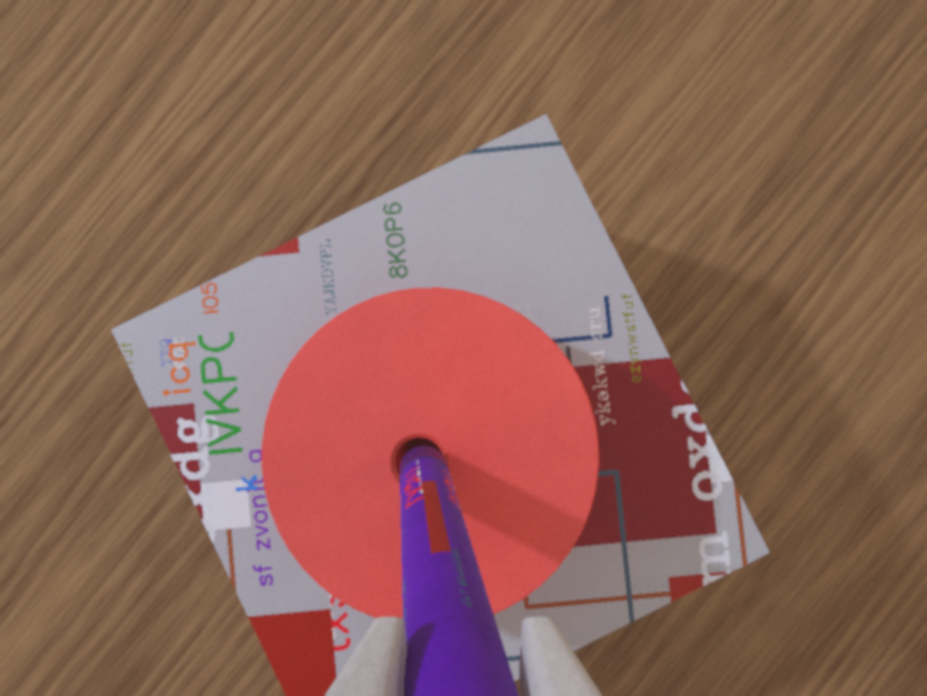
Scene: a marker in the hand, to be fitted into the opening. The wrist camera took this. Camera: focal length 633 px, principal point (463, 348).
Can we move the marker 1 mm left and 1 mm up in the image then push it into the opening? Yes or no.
No. Tilt the marker's rear end 7 degrees left and 6 degrees up in the image, pivoting on its leading end. Then make that move, and slide it straight in.
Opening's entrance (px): (419, 462)
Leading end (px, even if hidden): (423, 468)
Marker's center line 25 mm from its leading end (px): (428, 500)
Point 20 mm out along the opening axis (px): (411, 475)
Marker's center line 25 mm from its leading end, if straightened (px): (414, 487)
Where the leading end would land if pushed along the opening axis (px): (424, 467)
